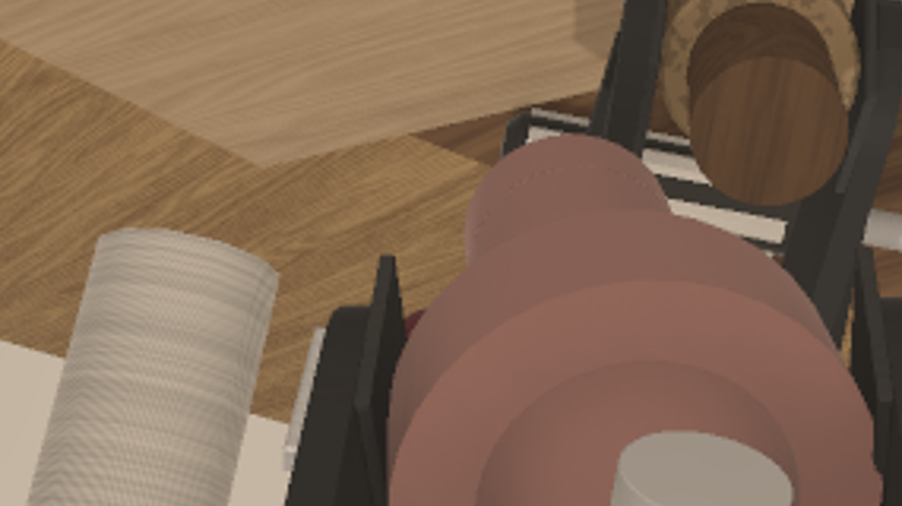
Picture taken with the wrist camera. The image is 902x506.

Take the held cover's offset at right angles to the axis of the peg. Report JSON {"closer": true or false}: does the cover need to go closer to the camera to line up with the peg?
{"closer": true}
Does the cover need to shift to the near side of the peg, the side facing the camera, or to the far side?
near
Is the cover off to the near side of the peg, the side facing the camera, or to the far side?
far
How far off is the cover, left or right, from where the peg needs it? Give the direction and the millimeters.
18.5 mm left
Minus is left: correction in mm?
18.5 mm
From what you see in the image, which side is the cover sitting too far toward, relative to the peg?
The left
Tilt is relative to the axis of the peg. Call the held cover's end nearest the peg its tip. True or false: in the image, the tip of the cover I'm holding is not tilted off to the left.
False
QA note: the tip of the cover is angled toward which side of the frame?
Left
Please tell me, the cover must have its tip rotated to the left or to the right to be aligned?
To the right.
